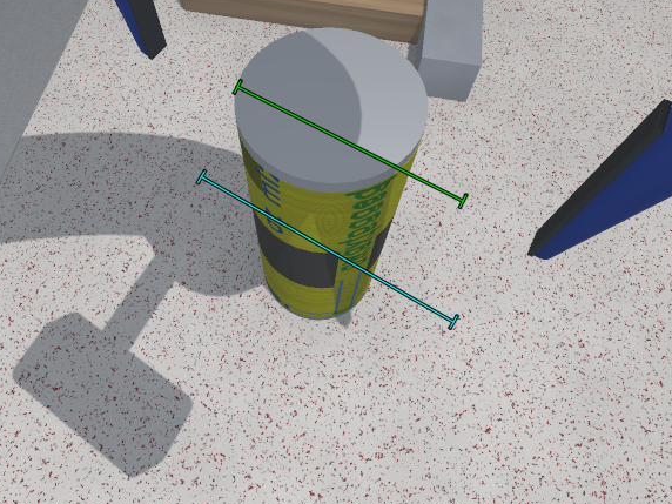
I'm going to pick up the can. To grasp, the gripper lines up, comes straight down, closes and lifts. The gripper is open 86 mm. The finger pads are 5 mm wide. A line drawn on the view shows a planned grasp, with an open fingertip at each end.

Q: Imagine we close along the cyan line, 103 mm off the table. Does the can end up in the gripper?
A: No
